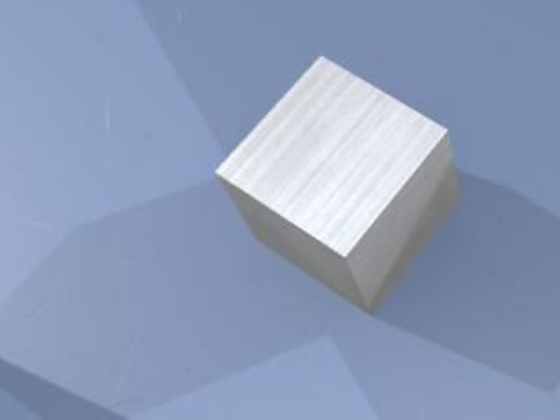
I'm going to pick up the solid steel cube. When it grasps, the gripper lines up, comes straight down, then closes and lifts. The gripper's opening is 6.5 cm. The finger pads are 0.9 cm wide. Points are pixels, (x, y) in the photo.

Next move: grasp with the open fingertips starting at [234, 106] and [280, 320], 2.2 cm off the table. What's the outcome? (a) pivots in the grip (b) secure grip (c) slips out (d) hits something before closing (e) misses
c
